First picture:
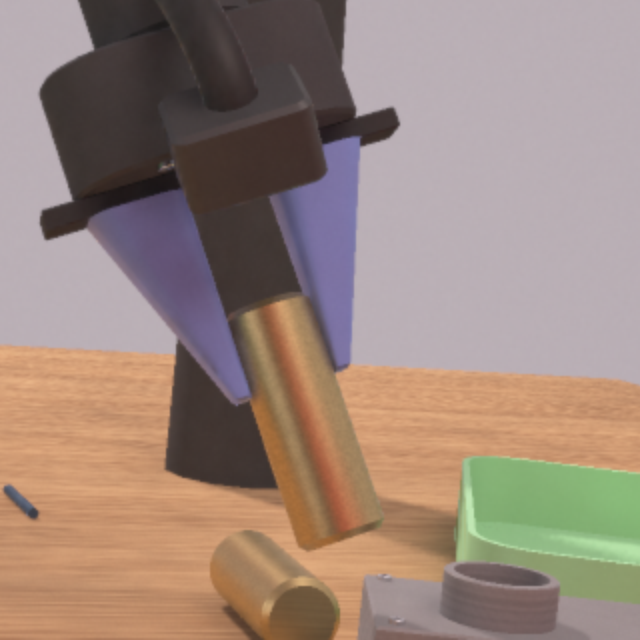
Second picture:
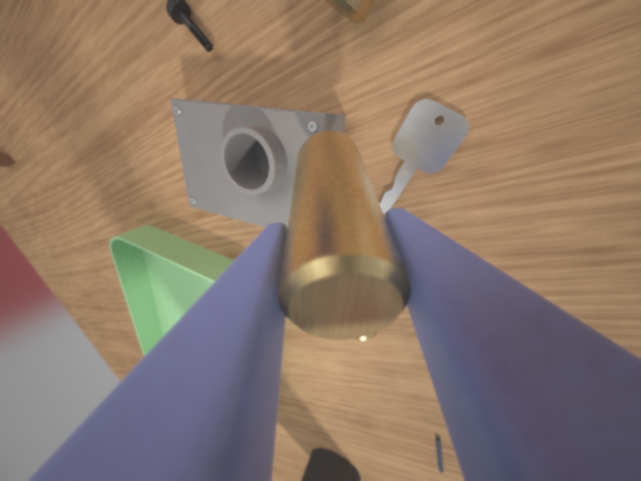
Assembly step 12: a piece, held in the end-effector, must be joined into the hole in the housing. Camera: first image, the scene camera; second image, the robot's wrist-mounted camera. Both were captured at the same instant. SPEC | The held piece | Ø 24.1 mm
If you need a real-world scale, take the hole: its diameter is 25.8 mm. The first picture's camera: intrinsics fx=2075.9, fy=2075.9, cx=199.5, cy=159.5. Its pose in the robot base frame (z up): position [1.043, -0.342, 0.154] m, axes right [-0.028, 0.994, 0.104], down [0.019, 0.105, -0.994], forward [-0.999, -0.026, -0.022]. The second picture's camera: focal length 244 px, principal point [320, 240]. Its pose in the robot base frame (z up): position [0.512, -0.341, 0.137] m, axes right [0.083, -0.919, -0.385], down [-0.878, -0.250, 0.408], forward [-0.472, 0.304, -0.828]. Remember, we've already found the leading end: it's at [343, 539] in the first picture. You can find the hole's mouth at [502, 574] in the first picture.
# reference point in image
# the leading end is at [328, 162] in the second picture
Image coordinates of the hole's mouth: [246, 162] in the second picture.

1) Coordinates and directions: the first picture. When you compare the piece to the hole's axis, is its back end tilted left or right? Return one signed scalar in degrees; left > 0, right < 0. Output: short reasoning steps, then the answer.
Leading end at [343, 539]
50 mm back along its center line: [283, 360]
If it were straight, that would be at [363, 352]
The difference has a component of 80.9 px left
At about 3.76 px/mm, that's 80.9 / 3.76 = 21.5 mm
Its back end leans asin(21.5 / 50) = 25° that way, so its leading end points right
So: 25
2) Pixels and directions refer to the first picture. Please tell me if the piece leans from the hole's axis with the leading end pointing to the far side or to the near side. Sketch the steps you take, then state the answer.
If it were straight, the piece would be seen about 79° from end-on
It's seen about 90° from end-on
Its back end leans 90 - 79 = 11° to the far side, so its leading end points to the near side
So: near side
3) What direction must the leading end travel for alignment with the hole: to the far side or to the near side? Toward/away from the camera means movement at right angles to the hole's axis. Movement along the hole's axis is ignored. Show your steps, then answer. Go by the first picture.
The first picture: leading end at [343, 539], hole at [502, 574]
The second picture: leading end at [328, 162], hole at [246, 162]
Let g be the gap along the axis, d the offset away from the first picture's camera, and s the offset to the right in the first picture
s ≈ -42.5 mm
In the first picture it looks 3.2 mm out along the axis: 0.98 g + 0.2 d + 0.01 s = 3.2
In the second picture it looks 6.3 mm across the axis (down is positive): 0.91 d - 0.41 s = 6.3
Solving: g = 6.2 mm, d = -12.2 mm
So: far side
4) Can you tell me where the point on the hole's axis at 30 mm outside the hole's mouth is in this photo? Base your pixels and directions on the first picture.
[514, 463]
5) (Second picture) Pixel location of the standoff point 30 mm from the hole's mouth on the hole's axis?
[194, 174]
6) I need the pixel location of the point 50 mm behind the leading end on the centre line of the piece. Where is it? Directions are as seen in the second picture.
[338, 250]
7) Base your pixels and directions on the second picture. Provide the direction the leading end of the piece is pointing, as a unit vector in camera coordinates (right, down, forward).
[-0.02, -0.65, 0.76]
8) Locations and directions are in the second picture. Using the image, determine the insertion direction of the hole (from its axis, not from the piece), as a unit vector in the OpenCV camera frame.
[0.38, -0.41, 0.83]
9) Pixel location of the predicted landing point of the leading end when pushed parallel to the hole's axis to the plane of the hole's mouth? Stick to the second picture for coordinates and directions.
[333, 159]
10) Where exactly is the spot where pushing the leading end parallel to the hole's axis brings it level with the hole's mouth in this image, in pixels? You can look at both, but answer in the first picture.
[341, 562]
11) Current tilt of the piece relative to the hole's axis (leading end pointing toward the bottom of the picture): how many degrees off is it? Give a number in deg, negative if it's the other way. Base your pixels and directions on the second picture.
-20
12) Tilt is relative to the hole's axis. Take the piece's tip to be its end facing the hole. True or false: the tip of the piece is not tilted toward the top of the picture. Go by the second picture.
False
